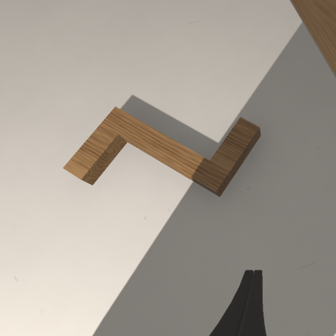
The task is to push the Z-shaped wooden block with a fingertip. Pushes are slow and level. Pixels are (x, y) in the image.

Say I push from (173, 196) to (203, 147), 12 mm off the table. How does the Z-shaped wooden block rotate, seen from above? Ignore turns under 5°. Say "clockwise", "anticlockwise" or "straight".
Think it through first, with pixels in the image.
In the image, it goes mostly up.
The center of mass is at (166, 151).
The push's line passes right of the center of mass.
Pushing up, right of the center of mass, turns it counterclockwise.
Answer: anticlockwise
